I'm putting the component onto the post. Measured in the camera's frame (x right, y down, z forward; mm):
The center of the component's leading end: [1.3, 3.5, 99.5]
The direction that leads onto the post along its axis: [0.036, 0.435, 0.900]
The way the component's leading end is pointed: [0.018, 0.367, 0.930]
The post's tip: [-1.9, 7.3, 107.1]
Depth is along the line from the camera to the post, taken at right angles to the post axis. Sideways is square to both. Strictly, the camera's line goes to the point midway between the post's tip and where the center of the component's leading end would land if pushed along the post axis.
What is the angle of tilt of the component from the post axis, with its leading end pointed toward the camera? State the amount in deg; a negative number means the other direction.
-4
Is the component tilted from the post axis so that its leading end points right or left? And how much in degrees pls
Left, 1°
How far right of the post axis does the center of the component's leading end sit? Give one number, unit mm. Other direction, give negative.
3.4
